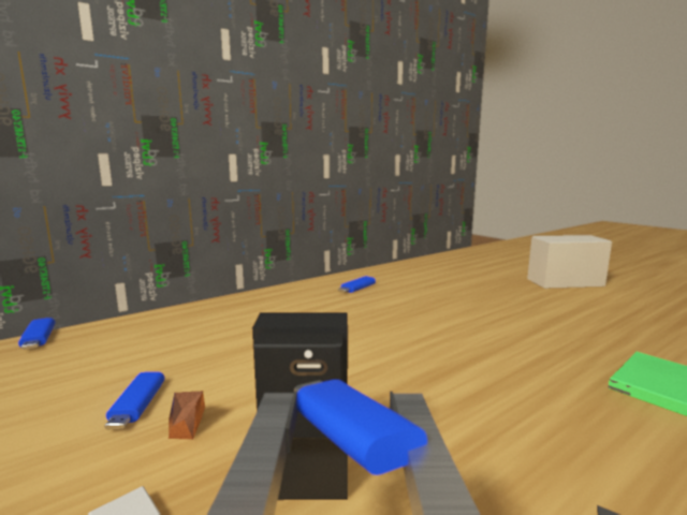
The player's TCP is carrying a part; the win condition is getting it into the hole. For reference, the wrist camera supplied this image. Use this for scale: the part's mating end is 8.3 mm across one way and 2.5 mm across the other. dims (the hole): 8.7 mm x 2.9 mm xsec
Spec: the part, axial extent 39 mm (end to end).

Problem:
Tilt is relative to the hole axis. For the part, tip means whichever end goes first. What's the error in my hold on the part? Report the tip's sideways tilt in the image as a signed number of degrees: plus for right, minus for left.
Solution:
-26°
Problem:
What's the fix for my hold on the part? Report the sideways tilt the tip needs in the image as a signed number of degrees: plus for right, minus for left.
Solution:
26°
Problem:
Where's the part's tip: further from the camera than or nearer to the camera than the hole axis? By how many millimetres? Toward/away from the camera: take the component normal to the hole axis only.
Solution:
0 mm
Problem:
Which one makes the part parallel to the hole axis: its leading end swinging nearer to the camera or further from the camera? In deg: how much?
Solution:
nearer, 17°
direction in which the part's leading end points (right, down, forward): [-0.48, -0.01, 0.88]
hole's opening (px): (308, 367)
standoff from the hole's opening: 10 mm
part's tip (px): (308, 387)
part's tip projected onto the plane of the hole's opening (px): (311, 369)
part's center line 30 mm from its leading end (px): (369, 430)
